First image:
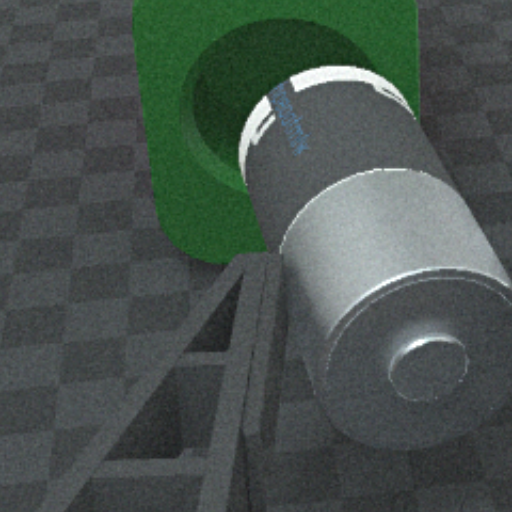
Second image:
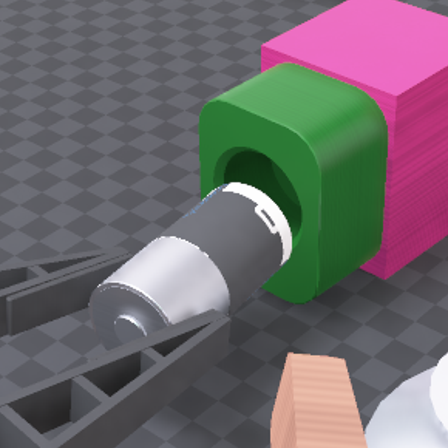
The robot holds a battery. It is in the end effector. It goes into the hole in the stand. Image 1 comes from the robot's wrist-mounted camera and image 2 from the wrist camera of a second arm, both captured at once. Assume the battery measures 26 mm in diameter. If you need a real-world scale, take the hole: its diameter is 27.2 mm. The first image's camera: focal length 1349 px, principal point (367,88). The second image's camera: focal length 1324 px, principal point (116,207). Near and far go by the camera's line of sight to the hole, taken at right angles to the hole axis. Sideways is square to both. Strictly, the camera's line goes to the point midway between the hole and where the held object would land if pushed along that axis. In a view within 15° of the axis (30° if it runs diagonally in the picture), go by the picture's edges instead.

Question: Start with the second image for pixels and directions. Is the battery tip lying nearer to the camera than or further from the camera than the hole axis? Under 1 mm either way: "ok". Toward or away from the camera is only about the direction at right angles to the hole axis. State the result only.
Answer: Nearer
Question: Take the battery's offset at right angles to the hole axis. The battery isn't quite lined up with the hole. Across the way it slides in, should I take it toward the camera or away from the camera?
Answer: away
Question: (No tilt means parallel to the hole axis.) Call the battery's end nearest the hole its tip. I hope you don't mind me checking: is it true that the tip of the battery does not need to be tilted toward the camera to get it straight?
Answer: No
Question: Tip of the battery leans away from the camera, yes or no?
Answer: Yes
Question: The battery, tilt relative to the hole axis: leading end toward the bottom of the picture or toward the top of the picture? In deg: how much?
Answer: 7 degrees up
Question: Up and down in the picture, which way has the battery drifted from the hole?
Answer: Down
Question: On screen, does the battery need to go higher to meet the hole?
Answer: Yes
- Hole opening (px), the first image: (282,111)
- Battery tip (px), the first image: (327,145)
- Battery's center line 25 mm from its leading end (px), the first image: (371,240)
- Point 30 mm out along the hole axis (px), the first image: (289,223)
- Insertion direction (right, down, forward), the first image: [-0.09, -0.48, 0.87]
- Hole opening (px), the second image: (256,201)
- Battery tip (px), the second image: (248,227)
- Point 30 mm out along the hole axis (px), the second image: (176,250)
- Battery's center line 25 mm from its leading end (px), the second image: (193,276)
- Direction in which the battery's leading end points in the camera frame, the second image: [0.60, -0.47, 0.65]
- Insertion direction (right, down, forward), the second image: [0.73, -0.41, 0.55]
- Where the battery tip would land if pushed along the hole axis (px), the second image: (274,211)
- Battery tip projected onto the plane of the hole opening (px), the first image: (323,110)
